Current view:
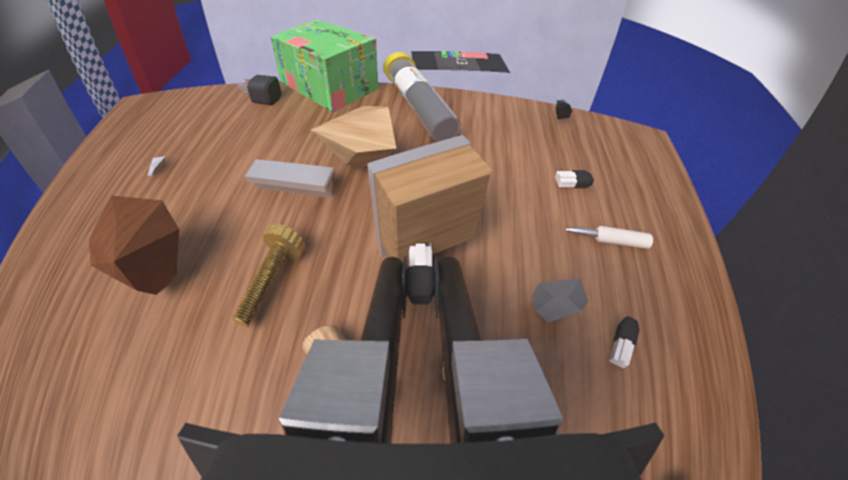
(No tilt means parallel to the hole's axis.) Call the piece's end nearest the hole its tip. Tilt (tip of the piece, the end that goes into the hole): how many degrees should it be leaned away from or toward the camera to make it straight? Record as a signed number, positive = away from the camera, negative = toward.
-16°
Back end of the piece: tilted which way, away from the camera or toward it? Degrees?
Toward the camera, 16°
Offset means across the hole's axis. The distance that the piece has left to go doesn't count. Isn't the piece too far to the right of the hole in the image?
No
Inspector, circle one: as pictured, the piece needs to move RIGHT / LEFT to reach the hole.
Right
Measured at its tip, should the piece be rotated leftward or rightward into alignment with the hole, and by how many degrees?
Leftward, 23°
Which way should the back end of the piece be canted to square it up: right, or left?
It should be canted right.
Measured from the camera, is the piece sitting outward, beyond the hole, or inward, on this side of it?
Inward
